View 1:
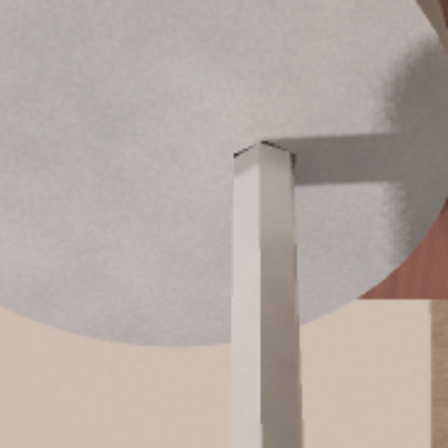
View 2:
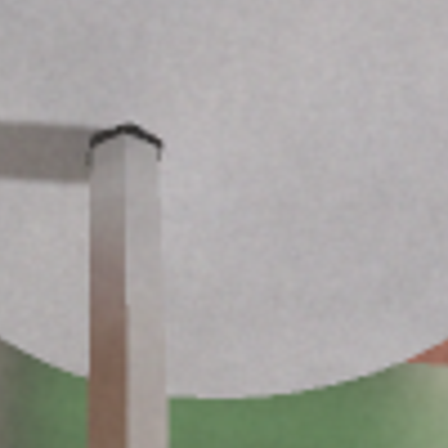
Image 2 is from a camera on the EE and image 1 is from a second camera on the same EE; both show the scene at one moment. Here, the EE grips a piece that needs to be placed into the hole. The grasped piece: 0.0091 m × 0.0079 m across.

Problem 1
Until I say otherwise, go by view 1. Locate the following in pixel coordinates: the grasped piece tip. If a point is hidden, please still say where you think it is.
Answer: (264, 164)
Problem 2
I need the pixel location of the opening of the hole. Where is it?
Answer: (264, 167)
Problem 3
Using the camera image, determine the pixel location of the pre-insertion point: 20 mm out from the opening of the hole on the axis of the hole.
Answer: (265, 269)
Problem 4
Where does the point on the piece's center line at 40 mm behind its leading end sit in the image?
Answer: (266, 387)
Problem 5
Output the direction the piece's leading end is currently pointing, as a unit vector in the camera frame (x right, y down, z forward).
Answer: [-0.01, -0.74, 0.67]
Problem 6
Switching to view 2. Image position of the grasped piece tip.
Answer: (124, 158)
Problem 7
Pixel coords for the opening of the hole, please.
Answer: (124, 153)
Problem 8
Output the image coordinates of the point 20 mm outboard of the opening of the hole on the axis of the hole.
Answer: (126, 276)
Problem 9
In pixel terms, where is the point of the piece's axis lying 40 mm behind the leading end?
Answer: (127, 426)
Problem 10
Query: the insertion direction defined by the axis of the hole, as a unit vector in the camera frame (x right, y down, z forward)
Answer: [-0.01, -0.74, 0.67]
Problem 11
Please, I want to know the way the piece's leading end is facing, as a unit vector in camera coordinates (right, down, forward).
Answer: [-0.01, -0.74, 0.67]
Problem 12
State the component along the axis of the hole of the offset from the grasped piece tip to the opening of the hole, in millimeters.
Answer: 0.1 mm
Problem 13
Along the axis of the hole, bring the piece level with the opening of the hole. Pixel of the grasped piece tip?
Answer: (124, 158)
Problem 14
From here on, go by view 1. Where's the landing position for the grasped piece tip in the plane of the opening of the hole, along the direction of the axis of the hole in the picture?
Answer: (264, 163)
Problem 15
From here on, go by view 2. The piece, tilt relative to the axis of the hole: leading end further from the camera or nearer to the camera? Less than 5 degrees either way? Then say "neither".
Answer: neither
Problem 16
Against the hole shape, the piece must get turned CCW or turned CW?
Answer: CW
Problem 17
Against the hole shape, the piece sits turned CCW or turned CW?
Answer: CCW
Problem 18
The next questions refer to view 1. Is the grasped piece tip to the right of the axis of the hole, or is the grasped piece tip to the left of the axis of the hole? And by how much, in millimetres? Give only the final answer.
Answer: left, 0.1 mm
